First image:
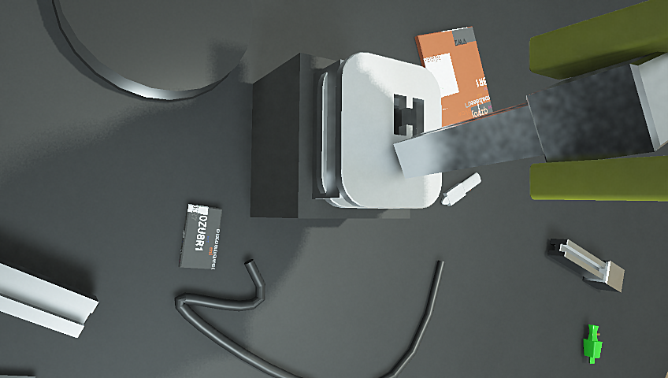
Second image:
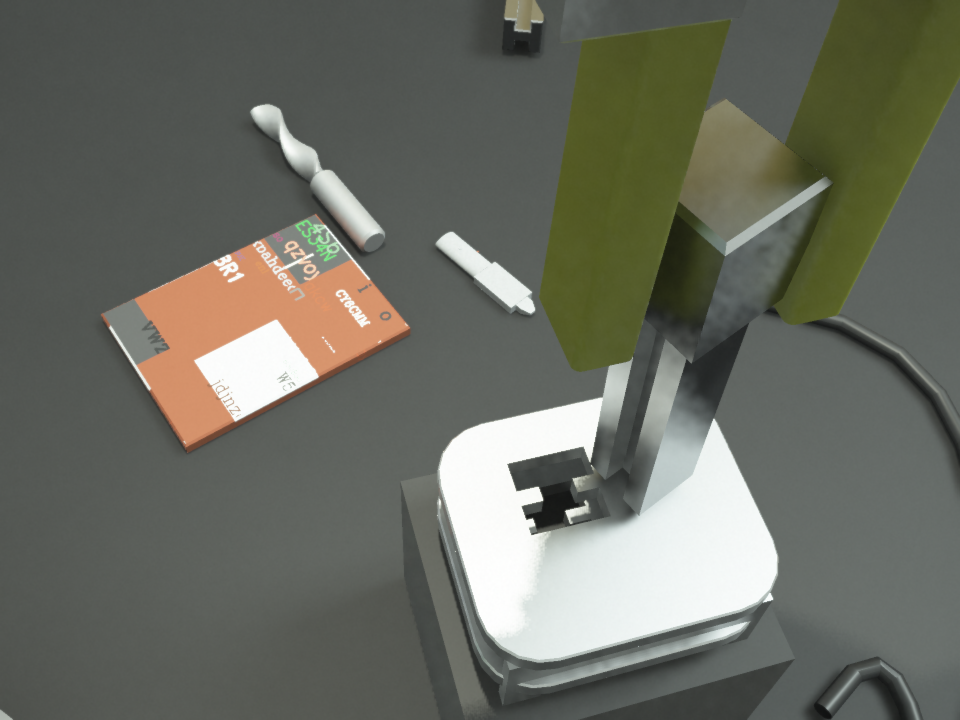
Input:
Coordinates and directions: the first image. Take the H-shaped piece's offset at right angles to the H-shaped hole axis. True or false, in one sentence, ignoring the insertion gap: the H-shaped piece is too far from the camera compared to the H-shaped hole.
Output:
False, it is not too far from the camera.

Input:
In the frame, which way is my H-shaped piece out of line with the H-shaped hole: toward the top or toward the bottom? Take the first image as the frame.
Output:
bottom

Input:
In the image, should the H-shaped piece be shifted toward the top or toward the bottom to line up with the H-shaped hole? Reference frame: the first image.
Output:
Toward the top

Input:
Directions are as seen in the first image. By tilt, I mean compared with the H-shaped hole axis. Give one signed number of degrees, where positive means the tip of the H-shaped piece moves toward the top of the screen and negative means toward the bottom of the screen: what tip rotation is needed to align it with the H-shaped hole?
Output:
3

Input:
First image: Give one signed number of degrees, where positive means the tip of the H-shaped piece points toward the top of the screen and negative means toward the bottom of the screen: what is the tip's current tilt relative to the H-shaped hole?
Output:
-3

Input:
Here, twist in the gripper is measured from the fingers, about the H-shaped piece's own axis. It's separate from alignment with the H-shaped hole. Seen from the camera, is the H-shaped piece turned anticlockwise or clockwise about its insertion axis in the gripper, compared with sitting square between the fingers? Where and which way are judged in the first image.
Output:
Anticlockwise

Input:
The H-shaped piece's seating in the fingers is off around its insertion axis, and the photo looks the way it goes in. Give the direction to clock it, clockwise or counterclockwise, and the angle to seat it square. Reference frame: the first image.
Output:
clockwise, 21°

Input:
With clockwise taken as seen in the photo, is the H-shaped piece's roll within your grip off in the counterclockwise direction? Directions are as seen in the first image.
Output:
Yes

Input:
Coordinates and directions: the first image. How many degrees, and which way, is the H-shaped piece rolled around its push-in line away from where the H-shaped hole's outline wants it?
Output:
22° counterclockwise.

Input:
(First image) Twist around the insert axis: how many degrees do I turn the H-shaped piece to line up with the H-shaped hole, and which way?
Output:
22°, clockwise

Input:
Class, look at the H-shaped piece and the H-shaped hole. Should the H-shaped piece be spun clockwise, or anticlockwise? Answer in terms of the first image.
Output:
clockwise
